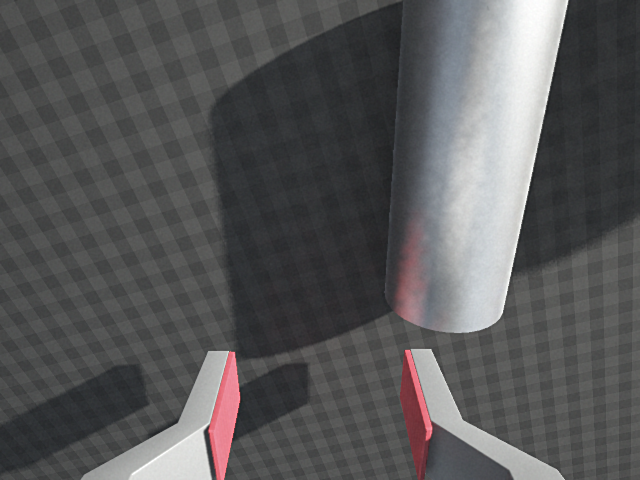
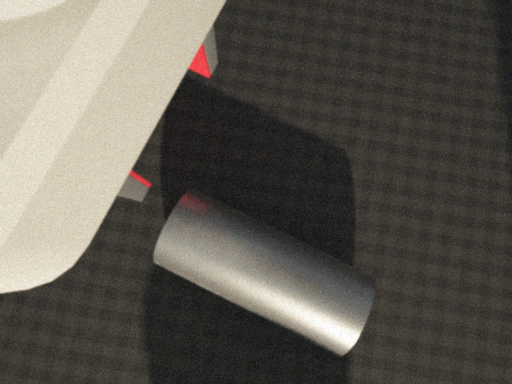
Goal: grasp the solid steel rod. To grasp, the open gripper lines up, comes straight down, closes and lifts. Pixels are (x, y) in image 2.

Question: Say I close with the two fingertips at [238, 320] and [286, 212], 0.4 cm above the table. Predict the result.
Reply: It's held firmly, and lifts cleanly.
